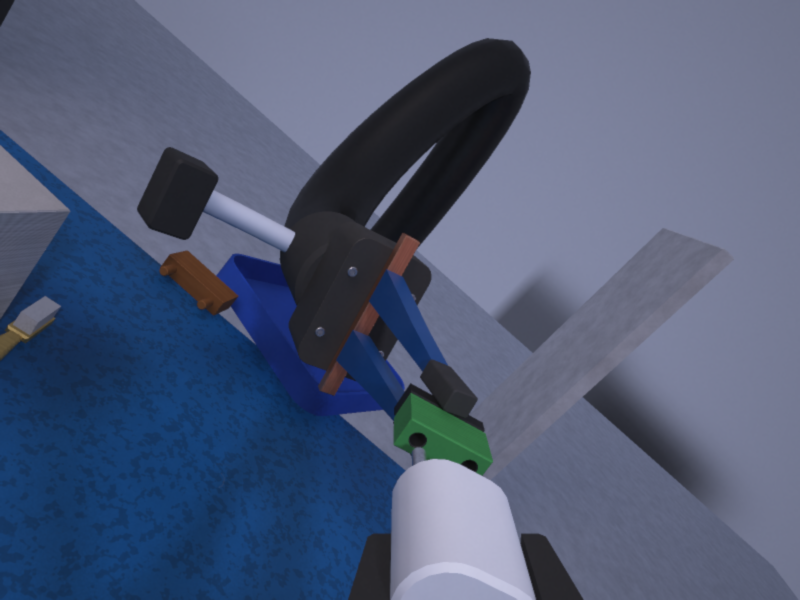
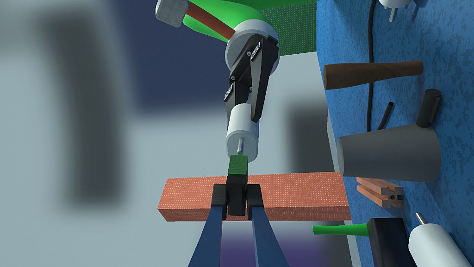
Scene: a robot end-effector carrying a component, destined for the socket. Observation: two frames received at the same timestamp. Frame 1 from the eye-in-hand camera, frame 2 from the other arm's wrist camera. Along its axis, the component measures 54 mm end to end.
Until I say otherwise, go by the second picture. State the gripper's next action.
It's lined up and straight, so push it straight in.
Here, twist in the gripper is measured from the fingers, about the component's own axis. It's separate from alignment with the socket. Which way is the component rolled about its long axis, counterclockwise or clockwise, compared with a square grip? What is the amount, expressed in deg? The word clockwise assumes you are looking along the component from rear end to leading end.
clockwise, 31°
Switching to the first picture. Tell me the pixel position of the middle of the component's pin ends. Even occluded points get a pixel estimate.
(445, 466)
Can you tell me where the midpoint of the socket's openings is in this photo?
(443, 454)
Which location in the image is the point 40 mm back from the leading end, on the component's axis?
(459, 569)
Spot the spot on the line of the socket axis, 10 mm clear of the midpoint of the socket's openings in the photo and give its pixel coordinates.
(446, 473)
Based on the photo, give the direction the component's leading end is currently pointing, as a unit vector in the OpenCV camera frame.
[0.00, -0.31, 0.95]
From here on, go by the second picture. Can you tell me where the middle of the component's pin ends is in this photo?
(240, 163)
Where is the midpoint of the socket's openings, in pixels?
(239, 171)
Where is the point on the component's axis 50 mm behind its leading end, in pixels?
(244, 122)
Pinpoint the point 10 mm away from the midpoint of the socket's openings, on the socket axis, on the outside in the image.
(240, 160)
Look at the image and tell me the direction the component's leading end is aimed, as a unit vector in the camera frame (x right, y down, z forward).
[-0.09, 0.61, -0.79]
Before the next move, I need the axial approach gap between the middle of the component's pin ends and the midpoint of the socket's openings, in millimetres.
7 mm
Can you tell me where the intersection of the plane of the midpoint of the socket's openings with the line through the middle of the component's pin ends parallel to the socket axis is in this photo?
(239, 171)
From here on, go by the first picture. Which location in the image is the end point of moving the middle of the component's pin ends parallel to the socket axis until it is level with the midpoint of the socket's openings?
(444, 453)
